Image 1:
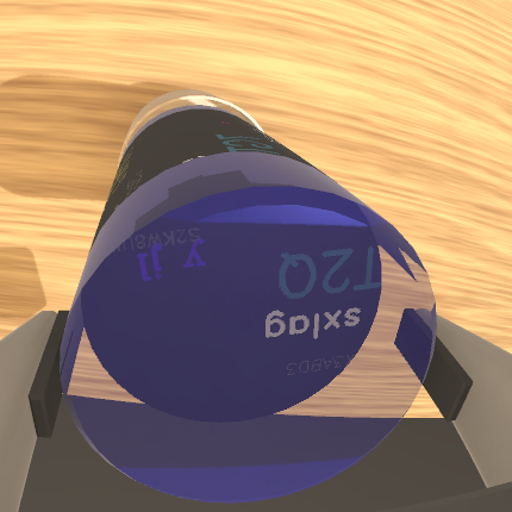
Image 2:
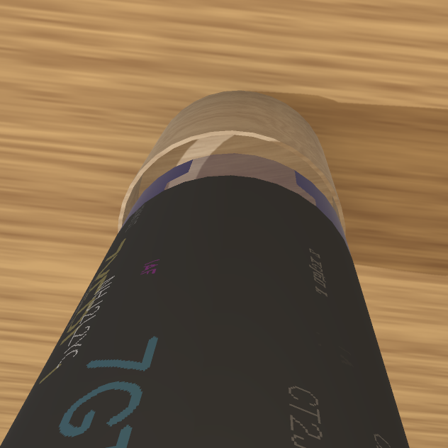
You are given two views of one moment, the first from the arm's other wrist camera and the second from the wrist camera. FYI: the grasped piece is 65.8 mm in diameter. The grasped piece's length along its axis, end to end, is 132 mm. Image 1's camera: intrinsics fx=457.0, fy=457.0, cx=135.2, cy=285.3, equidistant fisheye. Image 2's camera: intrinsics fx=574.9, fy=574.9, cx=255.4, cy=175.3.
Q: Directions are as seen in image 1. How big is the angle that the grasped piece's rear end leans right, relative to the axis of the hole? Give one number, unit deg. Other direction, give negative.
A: 0.0
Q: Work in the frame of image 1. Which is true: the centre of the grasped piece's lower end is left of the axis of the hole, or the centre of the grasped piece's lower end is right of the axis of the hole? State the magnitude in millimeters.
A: 1.3 mm left
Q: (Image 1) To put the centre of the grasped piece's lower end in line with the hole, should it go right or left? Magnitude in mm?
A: 1.3 mm right
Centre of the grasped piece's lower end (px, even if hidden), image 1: (196, 182)
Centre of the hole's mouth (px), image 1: (197, 175)
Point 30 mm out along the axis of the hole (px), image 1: (204, 193)
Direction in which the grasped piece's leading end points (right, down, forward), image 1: [0.04, -0.46, 0.89]
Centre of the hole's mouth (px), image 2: (231, 240)
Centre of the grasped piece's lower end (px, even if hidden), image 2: (234, 257)
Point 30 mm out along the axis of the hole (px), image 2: (225, 291)
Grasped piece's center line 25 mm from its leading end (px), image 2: (229, 304)
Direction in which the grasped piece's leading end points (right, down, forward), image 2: [0.01, -0.34, 0.94]
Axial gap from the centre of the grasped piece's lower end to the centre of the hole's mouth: 11.7 mm
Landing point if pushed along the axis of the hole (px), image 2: (235, 240)
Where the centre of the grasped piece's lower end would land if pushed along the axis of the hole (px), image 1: (194, 175)
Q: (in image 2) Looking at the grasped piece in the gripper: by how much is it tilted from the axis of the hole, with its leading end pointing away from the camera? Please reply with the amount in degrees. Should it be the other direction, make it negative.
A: 0.0
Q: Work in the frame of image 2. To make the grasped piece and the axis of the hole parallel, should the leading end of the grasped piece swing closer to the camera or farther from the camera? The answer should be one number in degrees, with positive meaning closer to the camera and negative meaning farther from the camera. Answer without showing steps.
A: 0.0
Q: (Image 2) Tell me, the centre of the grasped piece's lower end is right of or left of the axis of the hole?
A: Right
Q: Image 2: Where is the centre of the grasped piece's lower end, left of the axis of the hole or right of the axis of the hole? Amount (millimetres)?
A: 1.3 mm right
